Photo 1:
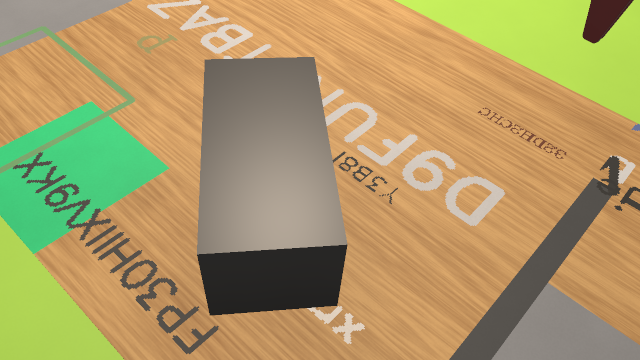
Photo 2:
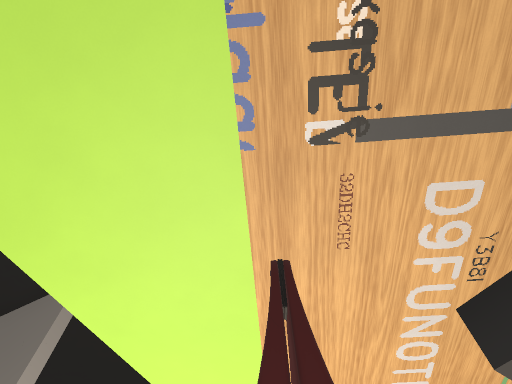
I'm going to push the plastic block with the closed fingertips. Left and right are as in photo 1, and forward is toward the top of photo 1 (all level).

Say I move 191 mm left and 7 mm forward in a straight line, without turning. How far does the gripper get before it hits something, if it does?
All the way
